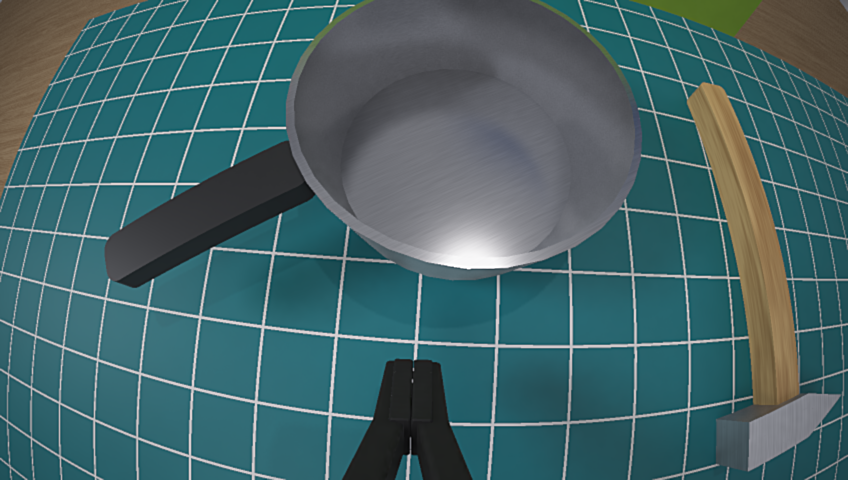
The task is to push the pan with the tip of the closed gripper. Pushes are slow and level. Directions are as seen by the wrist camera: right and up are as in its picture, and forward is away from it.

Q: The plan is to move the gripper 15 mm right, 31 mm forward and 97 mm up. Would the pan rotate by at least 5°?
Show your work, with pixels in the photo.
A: The push goes from (413, 379) to (450, 128).
In the photo, it goes mostly up.
The center of mass is at (452, 140). Projected to the push's height, it's at (456, 114).
The push's line passes through the center of mass.
Pushing up, through the center of mass, slides it with almost no turn.
Answer: No.
